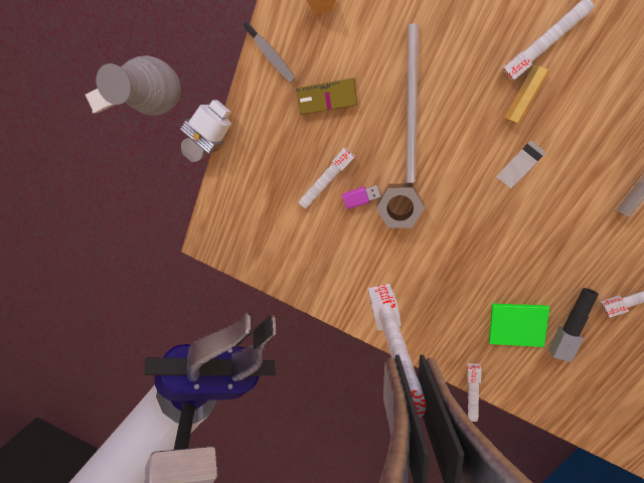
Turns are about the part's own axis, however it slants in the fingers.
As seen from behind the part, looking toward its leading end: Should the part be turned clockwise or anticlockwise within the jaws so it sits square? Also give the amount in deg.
Clockwise, 13°
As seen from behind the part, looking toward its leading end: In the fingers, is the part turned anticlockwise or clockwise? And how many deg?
Anticlockwise, 13°
